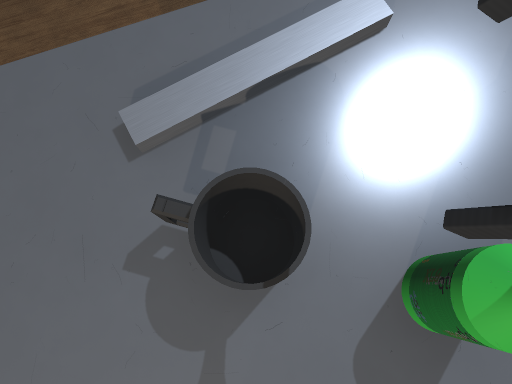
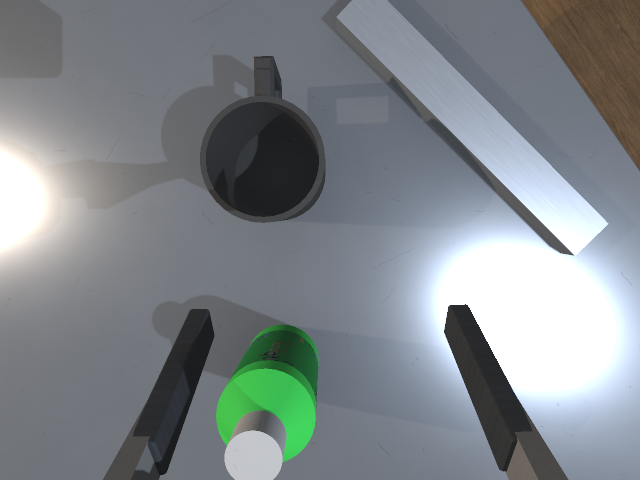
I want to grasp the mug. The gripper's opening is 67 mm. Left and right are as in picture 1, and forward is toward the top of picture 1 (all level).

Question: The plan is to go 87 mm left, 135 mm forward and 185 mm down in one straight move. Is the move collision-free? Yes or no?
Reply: No
